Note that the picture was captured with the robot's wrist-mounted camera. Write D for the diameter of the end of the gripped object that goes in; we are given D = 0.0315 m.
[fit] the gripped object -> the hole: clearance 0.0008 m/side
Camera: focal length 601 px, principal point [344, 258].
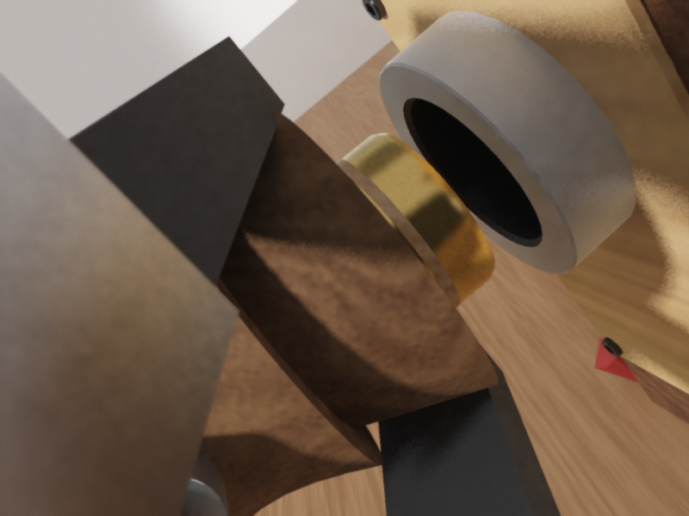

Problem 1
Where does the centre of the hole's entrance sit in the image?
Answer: [468, 175]
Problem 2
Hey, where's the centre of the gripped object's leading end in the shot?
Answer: [434, 203]
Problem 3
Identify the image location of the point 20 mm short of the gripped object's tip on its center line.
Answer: [343, 278]
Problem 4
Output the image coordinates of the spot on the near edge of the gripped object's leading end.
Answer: [451, 188]
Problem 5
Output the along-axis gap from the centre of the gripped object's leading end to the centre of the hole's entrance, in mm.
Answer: 9.6
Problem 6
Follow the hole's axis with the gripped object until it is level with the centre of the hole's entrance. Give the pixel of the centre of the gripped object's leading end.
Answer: [475, 166]
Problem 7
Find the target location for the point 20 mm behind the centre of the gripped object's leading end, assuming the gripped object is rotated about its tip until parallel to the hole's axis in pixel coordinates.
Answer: [346, 282]
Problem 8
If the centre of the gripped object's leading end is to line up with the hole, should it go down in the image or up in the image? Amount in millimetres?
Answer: 0.3 mm down
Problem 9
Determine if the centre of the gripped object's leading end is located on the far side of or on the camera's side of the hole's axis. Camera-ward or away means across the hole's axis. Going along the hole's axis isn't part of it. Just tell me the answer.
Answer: Camera's side
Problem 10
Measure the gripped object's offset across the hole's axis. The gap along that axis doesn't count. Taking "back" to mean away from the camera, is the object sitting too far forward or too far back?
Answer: too far forward
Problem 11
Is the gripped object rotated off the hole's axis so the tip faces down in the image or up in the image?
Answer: Down
